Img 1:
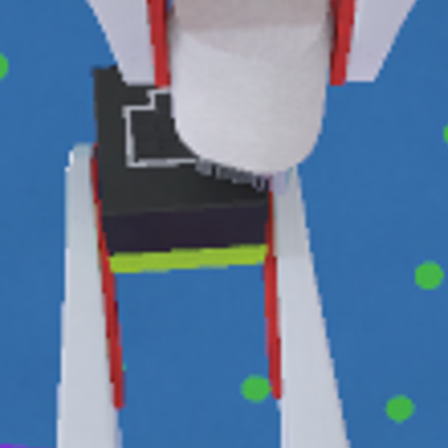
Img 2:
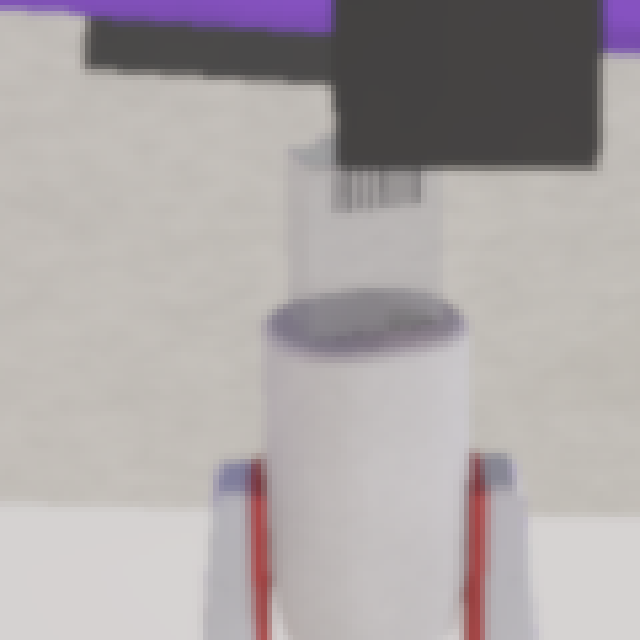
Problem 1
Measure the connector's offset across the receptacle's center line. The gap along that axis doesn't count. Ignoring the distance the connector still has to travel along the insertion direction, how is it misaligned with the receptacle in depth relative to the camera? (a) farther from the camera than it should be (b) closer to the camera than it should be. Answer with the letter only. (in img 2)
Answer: b

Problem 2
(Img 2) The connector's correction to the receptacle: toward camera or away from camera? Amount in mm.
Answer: Away from camera, 4.5 mm.

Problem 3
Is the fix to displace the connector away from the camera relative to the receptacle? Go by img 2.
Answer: Yes

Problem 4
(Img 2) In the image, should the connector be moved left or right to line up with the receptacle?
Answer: Right
